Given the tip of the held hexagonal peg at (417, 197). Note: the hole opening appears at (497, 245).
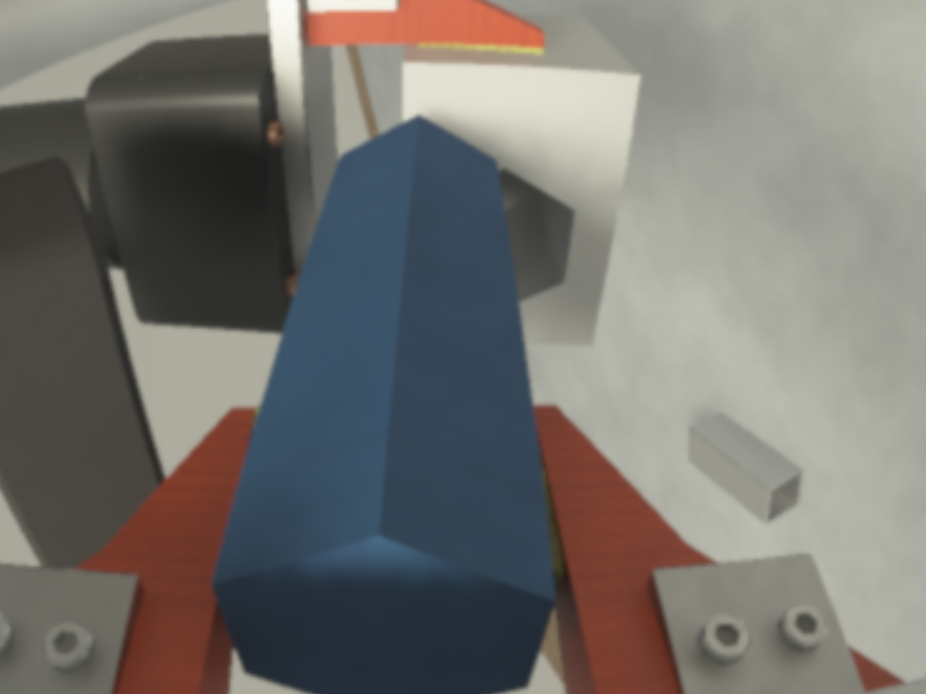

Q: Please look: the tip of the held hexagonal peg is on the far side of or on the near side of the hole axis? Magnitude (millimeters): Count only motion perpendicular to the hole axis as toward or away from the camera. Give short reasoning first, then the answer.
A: Tip at (417, 197), hole at (497, 245)
Gap along the axis ≈ 2.8 mm
Pushed straight in, it lands at (417, 190)
Its miss has a component of 63.7 px to the near side
Scale that way ≈ 4.55 px/mm
Offset = 63.7 / 4.55 = 14.0 mm
=> near side, 14.0 mm

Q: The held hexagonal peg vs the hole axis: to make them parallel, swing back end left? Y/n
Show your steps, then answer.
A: Tip at (417, 197)
50 mm back along its center line: (404, 366)
If it were straight, that would be at (420, 372)
The difference has a component of 14.7 px left
At about 7.83 px/mm, that's 14.7 / 7.83 = 1.9 mm
Its back end leans asin(1.9 / 50) = 2° that way, so its tip points right
=> no

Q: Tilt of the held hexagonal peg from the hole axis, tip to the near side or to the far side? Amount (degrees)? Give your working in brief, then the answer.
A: Tip at (417, 197)
50 mm back along its center line: (404, 366)
If it were straight, that would be at (420, 372)
The difference has a component of 7.6 px to the near side
At about 6.06 px/mm, that's 7.6 / 6.06 = 1.3 mm
Its back end leans asin(1.3 / 50) = 1° that way, so its tip points to the far side
=> far side, 1 degree

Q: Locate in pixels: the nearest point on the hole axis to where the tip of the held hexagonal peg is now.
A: (499, 252)
